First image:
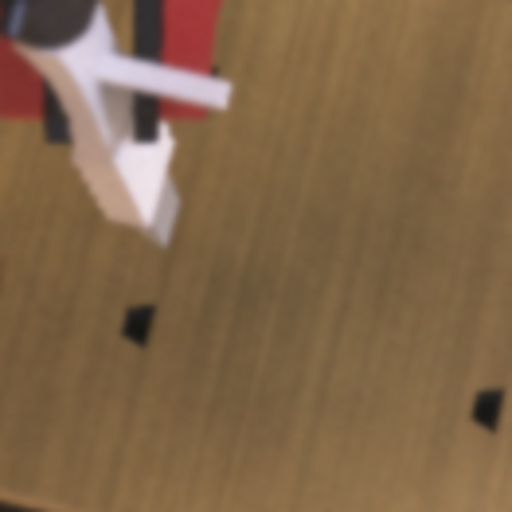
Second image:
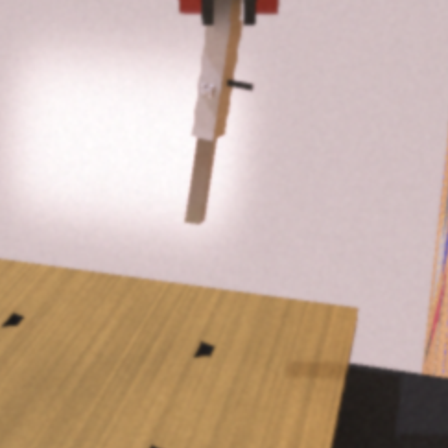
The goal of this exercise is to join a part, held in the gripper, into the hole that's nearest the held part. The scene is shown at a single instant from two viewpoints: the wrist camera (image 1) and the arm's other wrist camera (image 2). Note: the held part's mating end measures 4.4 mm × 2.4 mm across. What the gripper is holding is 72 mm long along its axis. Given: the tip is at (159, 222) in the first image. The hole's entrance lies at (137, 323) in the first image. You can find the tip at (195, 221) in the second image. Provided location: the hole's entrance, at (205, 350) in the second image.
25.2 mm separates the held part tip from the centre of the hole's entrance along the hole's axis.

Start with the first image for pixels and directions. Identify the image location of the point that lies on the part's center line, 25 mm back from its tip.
(120, 139)

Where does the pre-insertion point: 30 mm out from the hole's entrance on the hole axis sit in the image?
(145, 194)

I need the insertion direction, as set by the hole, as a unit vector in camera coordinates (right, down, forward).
[0.00, 0.18, 0.98]

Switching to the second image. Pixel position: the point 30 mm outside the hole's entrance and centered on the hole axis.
(203, 194)

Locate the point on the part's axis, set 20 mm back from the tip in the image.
(214, 96)

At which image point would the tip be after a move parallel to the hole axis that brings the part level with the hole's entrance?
(197, 349)

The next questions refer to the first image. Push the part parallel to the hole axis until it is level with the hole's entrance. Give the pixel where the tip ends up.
(150, 327)

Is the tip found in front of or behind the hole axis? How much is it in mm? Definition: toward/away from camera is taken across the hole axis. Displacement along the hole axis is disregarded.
0 mm

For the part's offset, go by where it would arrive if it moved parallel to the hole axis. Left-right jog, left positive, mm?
1 mm

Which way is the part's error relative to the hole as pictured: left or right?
Right

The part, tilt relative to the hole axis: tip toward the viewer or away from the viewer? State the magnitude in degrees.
11 degrees away

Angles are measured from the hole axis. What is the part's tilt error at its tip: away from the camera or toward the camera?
The tip is off by 11° away from the camera.
